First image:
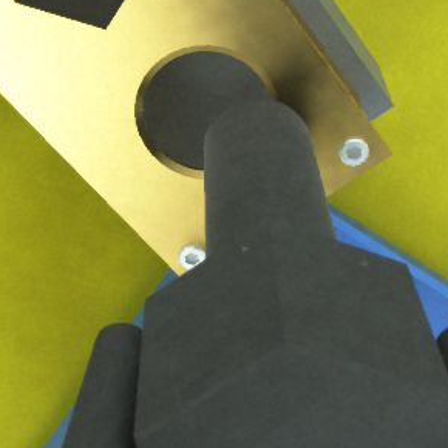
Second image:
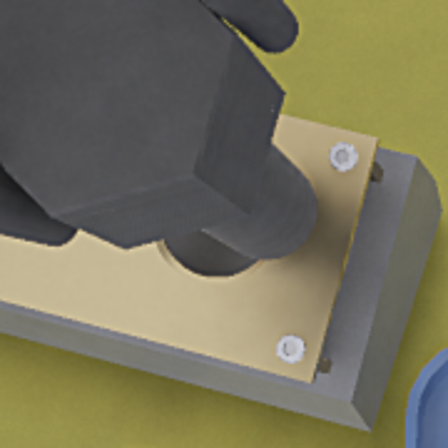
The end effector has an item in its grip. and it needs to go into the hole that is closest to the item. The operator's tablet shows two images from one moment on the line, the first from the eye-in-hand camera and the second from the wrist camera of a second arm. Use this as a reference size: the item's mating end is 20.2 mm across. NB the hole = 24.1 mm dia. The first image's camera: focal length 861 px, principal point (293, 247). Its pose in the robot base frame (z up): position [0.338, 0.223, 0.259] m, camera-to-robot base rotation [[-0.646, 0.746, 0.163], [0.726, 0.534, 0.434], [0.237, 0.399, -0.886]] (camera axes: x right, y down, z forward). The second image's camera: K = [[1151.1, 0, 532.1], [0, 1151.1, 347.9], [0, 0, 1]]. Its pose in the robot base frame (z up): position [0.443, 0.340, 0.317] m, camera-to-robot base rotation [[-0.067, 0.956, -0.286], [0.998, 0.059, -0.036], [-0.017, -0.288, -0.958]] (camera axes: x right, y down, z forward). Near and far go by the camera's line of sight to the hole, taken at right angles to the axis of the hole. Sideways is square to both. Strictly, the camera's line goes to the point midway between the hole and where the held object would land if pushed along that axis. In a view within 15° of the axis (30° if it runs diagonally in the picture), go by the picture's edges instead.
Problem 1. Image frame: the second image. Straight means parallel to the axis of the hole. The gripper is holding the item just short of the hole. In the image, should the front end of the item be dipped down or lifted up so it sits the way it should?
up
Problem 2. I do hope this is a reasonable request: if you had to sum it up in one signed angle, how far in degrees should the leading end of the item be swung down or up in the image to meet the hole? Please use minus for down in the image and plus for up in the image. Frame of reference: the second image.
+3°
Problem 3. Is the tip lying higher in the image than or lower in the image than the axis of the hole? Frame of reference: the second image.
Higher
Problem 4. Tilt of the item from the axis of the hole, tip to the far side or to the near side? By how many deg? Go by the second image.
Far side, 1°
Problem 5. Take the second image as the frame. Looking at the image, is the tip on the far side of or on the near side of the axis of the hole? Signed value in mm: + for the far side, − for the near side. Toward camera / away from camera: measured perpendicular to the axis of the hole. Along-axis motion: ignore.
-9.0
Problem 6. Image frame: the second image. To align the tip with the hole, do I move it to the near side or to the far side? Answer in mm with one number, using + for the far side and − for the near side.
+9.0
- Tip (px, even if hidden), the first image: (257, 145)
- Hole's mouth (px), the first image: (207, 115)
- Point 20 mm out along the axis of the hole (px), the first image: (203, 164)
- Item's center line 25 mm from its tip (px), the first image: (266, 211)
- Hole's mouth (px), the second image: (216, 217)
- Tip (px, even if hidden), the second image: (268, 211)
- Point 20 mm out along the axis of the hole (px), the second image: (178, 198)
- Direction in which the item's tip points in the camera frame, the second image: [0.04, 0.09, 0.99]
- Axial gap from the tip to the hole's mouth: 0.6 mm
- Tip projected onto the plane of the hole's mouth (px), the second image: (269, 211)
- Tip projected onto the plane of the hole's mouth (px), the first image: (257, 144)
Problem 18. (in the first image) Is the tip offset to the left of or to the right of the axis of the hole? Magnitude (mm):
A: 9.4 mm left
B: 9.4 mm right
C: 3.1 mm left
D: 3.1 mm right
B
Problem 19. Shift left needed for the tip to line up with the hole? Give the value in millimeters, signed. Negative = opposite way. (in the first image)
+9.4
